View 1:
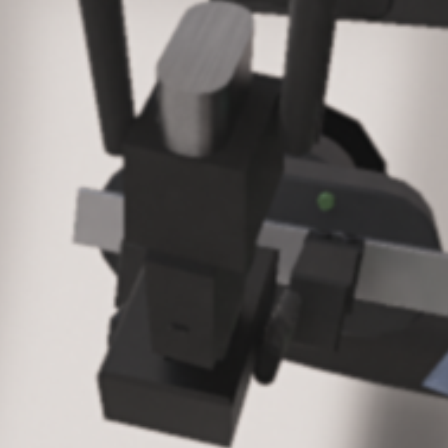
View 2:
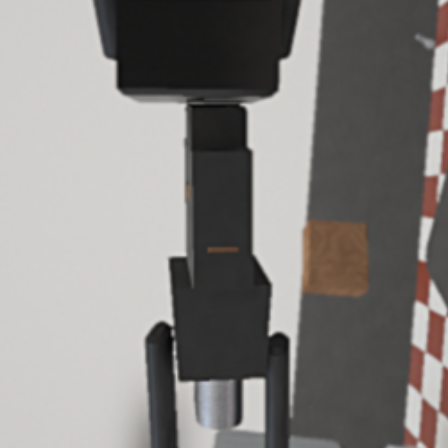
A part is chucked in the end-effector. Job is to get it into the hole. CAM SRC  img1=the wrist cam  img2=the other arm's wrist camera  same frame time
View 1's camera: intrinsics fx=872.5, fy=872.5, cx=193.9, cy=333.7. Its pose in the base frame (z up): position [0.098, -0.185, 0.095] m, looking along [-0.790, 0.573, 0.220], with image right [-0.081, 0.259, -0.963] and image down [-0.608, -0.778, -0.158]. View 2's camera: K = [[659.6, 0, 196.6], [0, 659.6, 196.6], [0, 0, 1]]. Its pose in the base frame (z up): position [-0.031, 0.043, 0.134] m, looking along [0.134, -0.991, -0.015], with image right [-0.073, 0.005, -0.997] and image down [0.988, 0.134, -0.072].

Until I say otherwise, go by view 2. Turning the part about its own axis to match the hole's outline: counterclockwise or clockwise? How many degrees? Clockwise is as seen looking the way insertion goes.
3° counterclockwise
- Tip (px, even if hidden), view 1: [205, 325]
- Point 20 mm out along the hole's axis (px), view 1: [205, 255]
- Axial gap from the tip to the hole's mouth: 0.7 mm

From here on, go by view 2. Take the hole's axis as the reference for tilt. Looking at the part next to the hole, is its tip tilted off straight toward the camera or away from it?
Its tip is tilted off toward the camera.

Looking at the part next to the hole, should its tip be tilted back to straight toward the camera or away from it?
Its tip should be tilted back away from the camera.
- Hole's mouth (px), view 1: [205, 327]
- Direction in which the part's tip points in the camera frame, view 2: [-0.01, -0.98, -0.18]
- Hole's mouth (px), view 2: [215, 101]
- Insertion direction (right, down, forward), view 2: [0.01, -0.99, -0.11]
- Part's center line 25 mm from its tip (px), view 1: [205, 240]
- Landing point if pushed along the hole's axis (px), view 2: [215, 101]
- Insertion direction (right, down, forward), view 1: [0.01, 0.62, 0.79]

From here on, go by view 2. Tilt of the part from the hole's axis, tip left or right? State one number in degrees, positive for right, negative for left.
-1

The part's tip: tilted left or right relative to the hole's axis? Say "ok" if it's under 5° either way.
ok
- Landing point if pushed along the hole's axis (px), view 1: [205, 327]
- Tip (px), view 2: [215, 105]
